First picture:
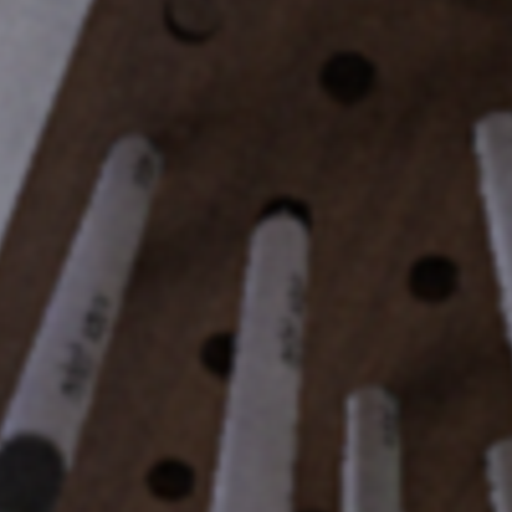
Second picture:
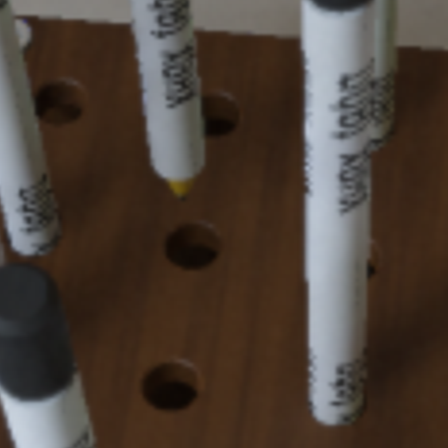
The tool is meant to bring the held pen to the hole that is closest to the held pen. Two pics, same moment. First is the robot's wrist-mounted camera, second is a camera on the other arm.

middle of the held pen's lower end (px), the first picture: (284,215)
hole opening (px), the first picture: (286,222)
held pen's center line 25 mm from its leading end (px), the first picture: (276,284)
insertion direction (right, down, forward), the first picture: [0.06, -0.31, 0.95]
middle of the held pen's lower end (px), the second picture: (183,199)
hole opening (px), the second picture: (193,244)
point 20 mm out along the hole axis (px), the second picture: (184,168)
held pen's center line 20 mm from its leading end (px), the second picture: (174,118)
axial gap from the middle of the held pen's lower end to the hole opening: 6.8 mm
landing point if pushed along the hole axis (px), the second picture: (186,224)
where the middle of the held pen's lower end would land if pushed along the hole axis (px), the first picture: (286,198)
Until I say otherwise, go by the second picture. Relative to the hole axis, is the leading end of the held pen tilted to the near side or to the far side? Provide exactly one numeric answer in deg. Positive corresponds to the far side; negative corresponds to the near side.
0
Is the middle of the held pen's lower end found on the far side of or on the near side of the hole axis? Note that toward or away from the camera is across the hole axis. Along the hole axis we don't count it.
far side
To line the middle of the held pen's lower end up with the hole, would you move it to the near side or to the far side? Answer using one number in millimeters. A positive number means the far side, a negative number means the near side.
-3.7
